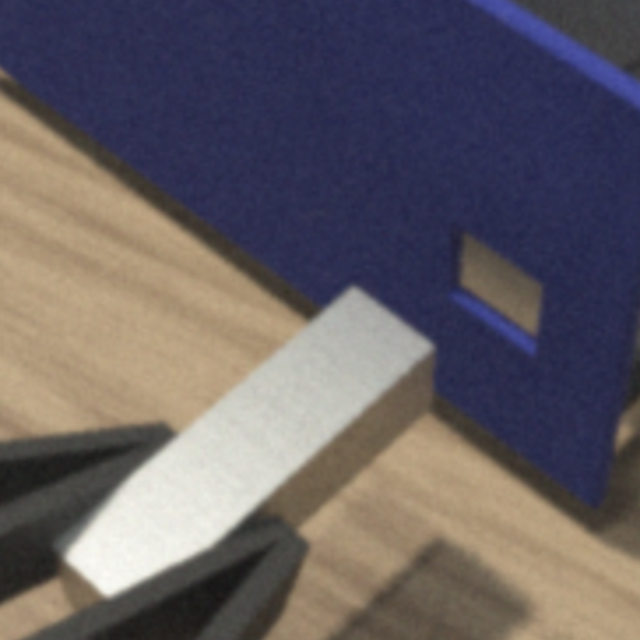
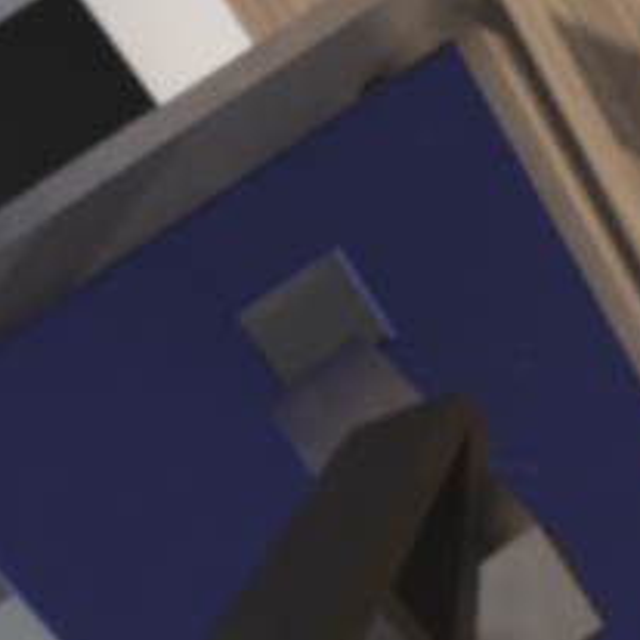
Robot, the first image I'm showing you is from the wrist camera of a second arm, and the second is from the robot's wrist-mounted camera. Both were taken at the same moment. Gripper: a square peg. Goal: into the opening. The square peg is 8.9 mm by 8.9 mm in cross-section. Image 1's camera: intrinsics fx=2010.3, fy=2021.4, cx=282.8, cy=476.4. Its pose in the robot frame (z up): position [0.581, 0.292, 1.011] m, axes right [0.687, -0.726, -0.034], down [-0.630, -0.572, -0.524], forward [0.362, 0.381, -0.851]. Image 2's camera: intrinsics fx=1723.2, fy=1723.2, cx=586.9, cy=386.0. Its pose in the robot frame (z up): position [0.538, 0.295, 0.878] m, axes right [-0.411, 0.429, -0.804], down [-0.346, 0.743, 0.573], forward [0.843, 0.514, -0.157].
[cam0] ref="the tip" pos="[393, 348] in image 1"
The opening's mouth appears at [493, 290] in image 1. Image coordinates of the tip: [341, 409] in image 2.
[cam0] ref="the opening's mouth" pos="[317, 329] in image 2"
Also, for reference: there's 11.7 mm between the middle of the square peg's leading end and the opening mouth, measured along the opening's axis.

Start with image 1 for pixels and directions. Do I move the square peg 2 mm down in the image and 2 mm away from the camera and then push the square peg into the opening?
Yes. It's already straight, so go ahead.
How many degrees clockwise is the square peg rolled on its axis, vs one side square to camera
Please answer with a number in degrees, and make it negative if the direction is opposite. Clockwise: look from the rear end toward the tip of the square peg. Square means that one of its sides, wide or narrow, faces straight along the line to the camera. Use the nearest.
-26
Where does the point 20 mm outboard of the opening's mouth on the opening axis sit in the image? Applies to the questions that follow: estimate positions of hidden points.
[336, 435]
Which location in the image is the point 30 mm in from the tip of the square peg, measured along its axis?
[132, 578]
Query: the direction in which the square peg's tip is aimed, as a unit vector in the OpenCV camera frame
[0.70, -0.62, 0.36]
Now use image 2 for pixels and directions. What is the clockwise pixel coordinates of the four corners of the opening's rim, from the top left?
[237, 317], [336, 251], [393, 340], [299, 405]
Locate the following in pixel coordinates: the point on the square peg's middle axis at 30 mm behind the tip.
[486, 591]
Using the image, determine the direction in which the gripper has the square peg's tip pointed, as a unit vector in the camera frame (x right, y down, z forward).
[-0.42, -0.36, 0.84]
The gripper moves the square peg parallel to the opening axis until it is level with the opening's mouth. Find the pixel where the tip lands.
[299, 358]
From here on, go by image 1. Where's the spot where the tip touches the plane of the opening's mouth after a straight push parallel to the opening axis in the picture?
[484, 265]
